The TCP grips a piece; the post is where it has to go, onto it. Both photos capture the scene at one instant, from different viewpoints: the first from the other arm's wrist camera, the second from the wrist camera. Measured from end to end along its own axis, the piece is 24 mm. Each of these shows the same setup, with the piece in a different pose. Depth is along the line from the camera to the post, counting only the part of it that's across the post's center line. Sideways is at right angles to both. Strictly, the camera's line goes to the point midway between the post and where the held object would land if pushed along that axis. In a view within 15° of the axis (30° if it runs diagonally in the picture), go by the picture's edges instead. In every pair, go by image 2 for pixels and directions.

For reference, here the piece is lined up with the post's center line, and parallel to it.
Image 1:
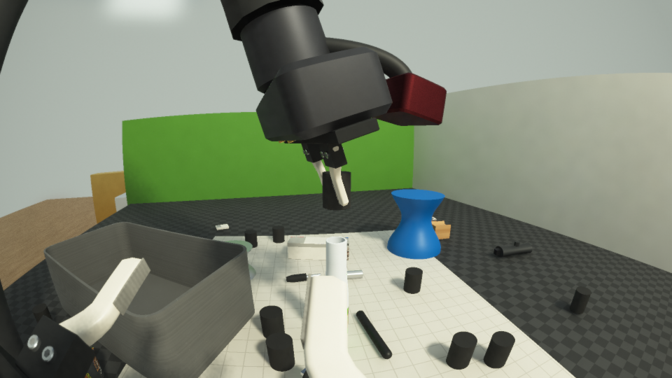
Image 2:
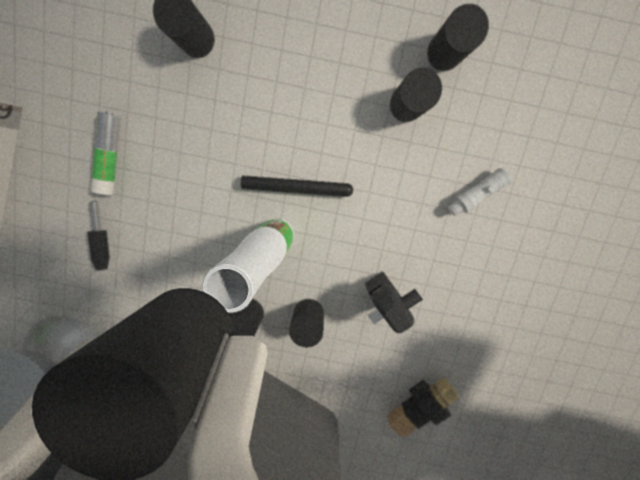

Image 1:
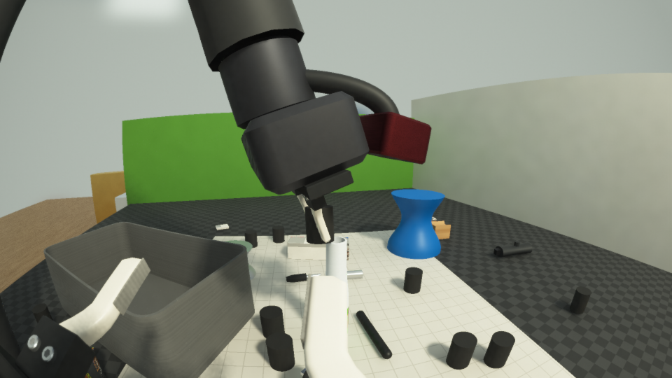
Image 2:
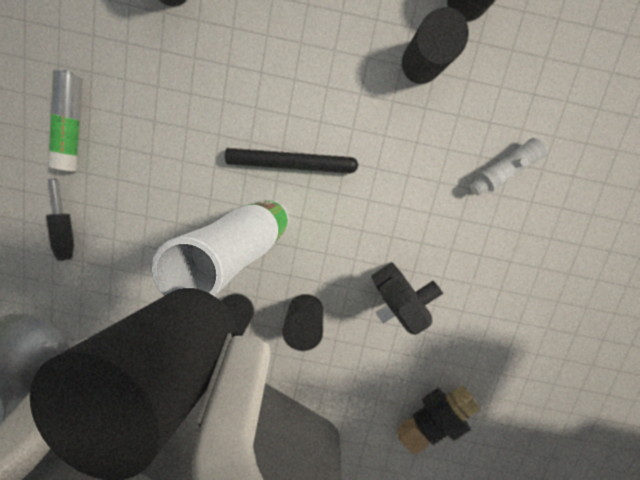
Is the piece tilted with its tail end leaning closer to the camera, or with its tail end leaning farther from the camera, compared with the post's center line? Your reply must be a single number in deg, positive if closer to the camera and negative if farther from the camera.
-5
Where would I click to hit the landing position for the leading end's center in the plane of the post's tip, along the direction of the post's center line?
[198, 327]

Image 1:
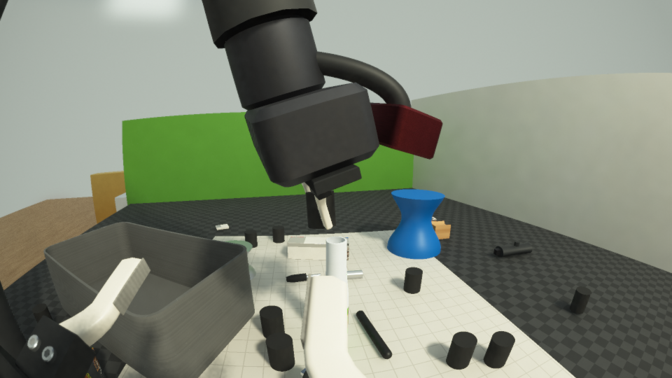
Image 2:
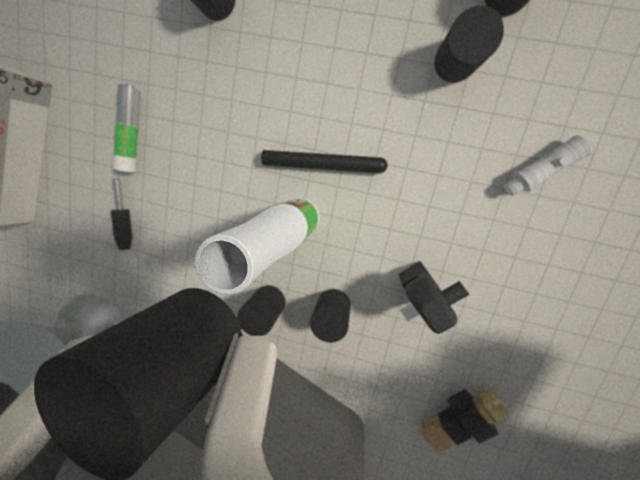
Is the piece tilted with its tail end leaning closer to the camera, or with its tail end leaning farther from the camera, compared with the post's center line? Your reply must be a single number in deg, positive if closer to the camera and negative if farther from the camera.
-7
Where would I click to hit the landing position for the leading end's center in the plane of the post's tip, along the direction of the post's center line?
[227, 306]

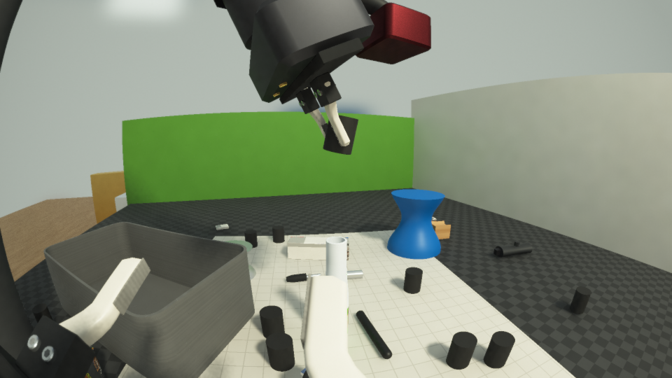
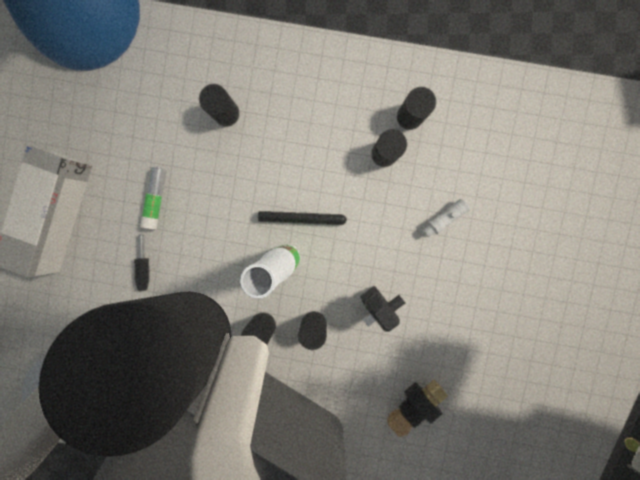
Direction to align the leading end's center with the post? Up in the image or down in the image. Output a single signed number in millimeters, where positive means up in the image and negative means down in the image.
-0.2
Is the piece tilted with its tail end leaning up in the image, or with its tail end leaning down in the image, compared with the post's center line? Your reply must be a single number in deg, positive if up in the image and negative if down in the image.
9
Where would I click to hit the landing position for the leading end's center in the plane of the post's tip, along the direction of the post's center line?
[256, 280]
